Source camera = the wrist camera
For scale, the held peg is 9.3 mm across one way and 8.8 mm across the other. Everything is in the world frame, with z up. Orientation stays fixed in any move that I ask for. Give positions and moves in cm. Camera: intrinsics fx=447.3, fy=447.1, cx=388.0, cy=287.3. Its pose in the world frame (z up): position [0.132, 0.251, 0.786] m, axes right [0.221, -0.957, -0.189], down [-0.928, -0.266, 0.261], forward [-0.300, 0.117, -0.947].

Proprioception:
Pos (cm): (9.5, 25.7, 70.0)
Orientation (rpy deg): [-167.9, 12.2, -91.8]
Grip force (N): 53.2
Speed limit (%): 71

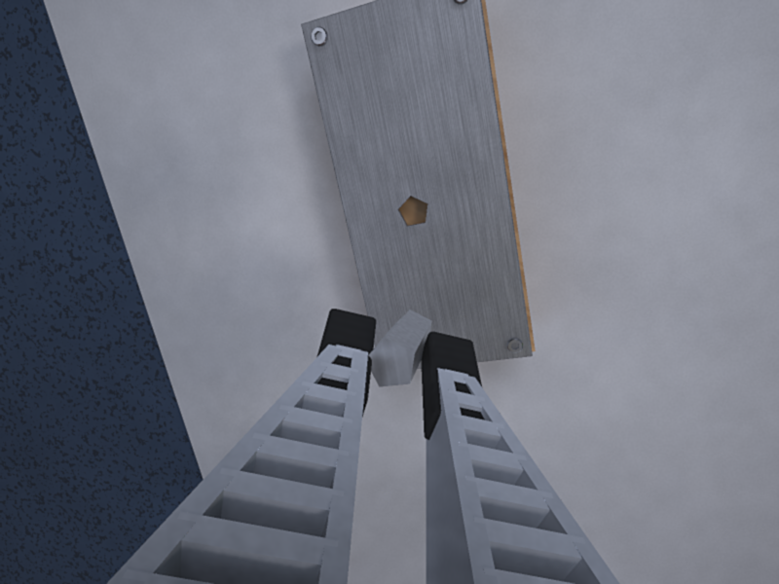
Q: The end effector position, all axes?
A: (9.5, 25.7, 70.0)
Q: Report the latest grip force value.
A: 53.2 N
